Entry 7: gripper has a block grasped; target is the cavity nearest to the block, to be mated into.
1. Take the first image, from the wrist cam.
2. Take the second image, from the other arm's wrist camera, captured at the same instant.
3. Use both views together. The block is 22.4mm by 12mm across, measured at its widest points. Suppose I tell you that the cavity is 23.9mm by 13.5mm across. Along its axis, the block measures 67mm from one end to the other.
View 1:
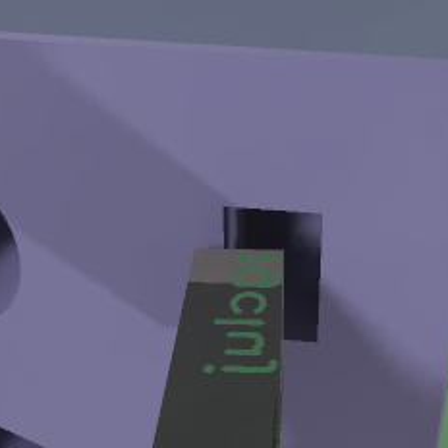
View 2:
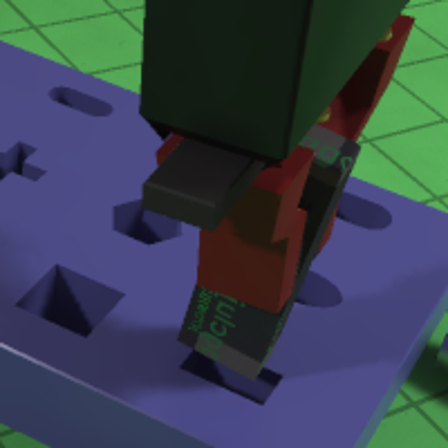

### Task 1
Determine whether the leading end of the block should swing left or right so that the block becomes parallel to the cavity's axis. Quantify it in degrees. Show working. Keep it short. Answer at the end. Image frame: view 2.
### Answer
Leading end at (224,348)
50 mm back along its center line: (281,198)
If it were straight, that would be at (266,182)
The difference has a component of 18.6 px right
At about 4.47 px/mm, that's 18.6 / 4.47 = 4.2 mm
Its back end leans asin(4.2 / 50) = 5° that way, so its leading end points left
Answer: 5° right

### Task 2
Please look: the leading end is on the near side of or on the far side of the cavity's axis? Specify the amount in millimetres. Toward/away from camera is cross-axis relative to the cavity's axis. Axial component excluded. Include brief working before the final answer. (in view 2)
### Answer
View 2: leading end at (224,348), cavity at (231,371)
View 1: leading end at (240,312), cavity at (272,277)
Let g be the gap along the axis, d the offset away from view 2's camera, and s the offset to the right in view 2
s ≈ -3.3 mm
In view 2 it looks 5.3 mm out along the axis: 0.75 g + 0.66 d = 5.3
In view 1 it looks -3.6 mm across the axis (right is positive): -0.93 d - 0.37 s = -3.6
Solving: g = 2.5 mm, d = 5.2 mm
Answer: 5.2 mm to the far side

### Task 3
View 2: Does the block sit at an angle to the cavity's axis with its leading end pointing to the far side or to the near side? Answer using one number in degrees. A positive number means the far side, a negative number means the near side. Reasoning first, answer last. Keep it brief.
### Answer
If it were straight, the block would be seen about 50° from end-on
It's seen about 45° from end-on
Its back end leans 50 - 45 = 5° to the near side, so its leading end points to the far side
Answer: 5

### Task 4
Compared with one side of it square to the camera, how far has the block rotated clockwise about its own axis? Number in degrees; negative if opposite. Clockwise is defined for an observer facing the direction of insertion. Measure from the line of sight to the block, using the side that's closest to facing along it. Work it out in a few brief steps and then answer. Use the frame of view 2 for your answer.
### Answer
Across its leading end, its midline runs from (189,330) to (259,367)
Square to the camera, that would run from (186,334) to (262,362)
So it's rolled about 11° clockwise
Answer: 11

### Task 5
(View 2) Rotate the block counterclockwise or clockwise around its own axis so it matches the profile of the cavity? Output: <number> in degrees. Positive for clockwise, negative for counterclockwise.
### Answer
1
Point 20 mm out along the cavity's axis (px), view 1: (252,400)
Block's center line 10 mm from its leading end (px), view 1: (234,366)
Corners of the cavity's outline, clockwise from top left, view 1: (222,206), (322,213), (317,342), (225,334)
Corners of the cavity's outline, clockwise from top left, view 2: (201,339), (283,375), (262,405), (178,367)
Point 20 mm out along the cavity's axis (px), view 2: (247,311)
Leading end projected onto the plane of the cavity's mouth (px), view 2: (222,356)
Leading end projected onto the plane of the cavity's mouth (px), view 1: (243,298)

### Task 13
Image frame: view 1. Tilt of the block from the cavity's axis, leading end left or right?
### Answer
Left

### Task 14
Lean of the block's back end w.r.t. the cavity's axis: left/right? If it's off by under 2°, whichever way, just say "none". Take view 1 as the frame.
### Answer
Right

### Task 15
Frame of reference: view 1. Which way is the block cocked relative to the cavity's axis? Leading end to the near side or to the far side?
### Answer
Far side

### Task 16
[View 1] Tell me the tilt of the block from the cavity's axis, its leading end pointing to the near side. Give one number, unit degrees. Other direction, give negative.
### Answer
-6
